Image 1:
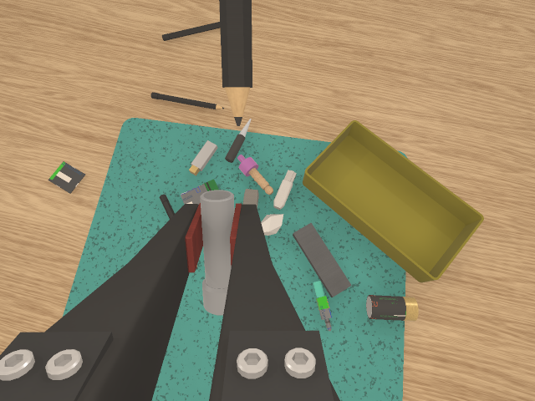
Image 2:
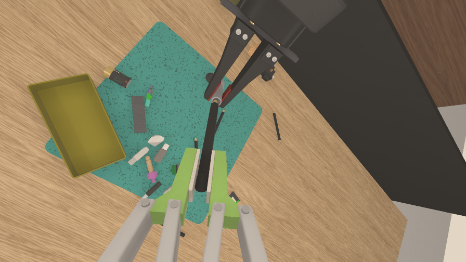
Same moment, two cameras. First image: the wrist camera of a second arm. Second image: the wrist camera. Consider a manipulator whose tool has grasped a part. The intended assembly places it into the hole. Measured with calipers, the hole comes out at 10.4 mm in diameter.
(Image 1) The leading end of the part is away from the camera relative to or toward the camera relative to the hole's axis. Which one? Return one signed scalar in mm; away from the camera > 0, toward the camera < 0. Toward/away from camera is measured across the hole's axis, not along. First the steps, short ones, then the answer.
Image 1: leading end at (238, 126), hole at (217, 195)
Image 2: leading end at (215, 99), hole at (216, 101)
Let g be the gap along the axis, d the offset away from image 1's camera, and s the offset to the right in image 1
s ≈ 8.0 mm
In image 1 it looks 20.6 mm out along the axis: 0.94 g + 0.33 d - 0.01 s = 20.6
In image 2 it looks -2.5 mm out along the axis: 0.55 g + 0.79 d - 0.27 s = -2.5
Solving: g = 29.3 mm, d = -20.8 mm
=> -20.8
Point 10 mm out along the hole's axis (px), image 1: (215, 169)
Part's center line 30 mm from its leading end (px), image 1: (235, 15)
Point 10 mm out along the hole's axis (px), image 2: (215, 106)
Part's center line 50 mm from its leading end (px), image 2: (210, 131)
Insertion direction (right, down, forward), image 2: [0.01, -0.66, 0.75]
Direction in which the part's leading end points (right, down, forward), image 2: [0.03, -0.69, 0.72]
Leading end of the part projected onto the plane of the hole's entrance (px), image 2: (217, 85)
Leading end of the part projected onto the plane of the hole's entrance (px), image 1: (240, 214)
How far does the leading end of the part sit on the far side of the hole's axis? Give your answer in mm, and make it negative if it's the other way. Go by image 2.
-22.0
